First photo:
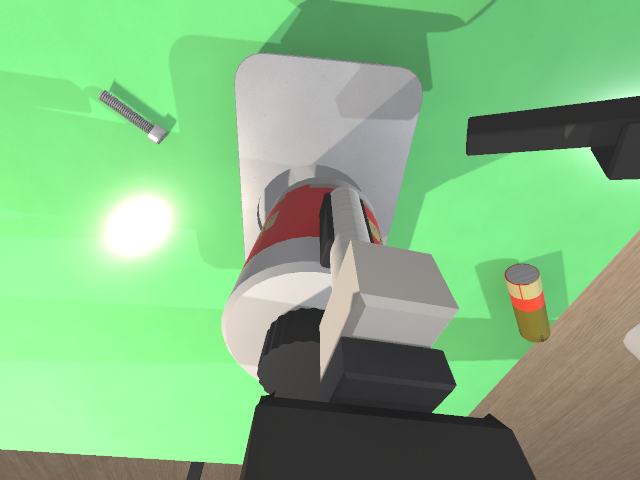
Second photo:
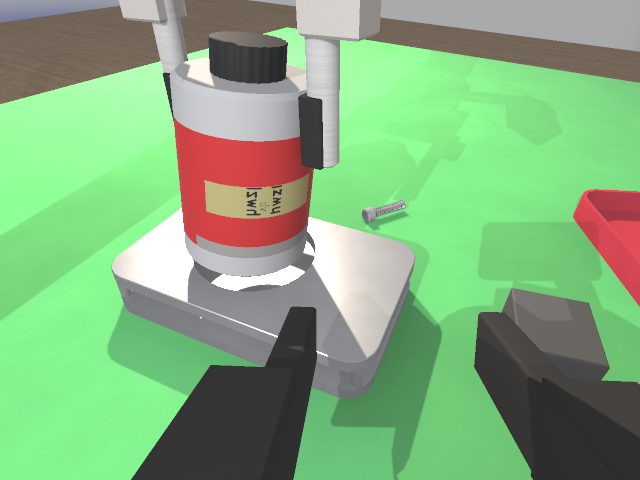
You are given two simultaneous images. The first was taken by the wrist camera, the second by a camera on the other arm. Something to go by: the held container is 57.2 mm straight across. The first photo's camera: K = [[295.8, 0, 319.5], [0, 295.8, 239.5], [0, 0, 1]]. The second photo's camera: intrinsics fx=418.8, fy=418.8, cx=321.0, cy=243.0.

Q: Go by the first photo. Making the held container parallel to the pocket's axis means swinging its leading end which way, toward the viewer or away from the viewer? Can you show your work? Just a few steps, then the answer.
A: If it were straight, the held container would be seen about 30° from end-on
It's seen about 27° from end-on
Its rear end leans 30 - 27 = 3° toward the viewer, so its leading end points away from the viewer
Answer: Toward
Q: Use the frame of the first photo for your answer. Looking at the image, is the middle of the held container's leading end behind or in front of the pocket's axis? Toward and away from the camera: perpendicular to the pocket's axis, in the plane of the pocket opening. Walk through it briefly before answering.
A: The first photo: leading end at x=322, y=227, pocket at x=312, y=218
The second photo: leading end at x=247, y=242, pocket at x=255, y=249
Let g be the gap along the axis, d the offset away from the first photo's camera, and s the offset to the right in the first photo
s ≈ 5.1 mm
In the first photo it looks 4.9 mm out along the axis: 0.48 g + 0.88 d - 0.03 s = 4.9
In the second photo it looks 3.8 mm out along the axis: 0.79 g + 0.28 d - 0.55 s = 3.8
Solving: g = 7.8 mm, d = 1.5 mm
Answer: Behind
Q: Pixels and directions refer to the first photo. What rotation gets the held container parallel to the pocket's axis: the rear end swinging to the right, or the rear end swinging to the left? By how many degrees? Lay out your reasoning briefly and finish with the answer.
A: Leading end at x=322, y=227
50 mm back along its center line: x=317, y=285
If it were straight, that would be at x=326, y=291
The difference has a component of 8.9 px to the left
At about 2.54 px/mm, that's 8.9 / 2.54 = 3.5 mm
Its rear end leans asin(3.5 / 50) = 4° that way, so its leading end points to the right
Answer: Right, 4 degrees
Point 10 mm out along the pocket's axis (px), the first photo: x=312, y=227
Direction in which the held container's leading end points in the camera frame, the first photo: [0.05, -0.49, 0.87]
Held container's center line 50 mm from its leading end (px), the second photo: x=247, y=144
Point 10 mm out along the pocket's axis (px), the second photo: x=253, y=233
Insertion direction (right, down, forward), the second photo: [-0.03, 0.79, 0.61]
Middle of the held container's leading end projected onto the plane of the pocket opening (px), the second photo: x=248, y=254
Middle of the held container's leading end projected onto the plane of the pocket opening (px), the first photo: x=322, y=220
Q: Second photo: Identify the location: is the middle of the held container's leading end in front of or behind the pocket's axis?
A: In front
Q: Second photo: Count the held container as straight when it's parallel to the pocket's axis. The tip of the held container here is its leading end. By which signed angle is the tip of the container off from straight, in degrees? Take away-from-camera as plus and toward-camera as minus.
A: -2°
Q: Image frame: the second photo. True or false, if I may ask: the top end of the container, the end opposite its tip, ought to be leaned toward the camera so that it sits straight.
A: True
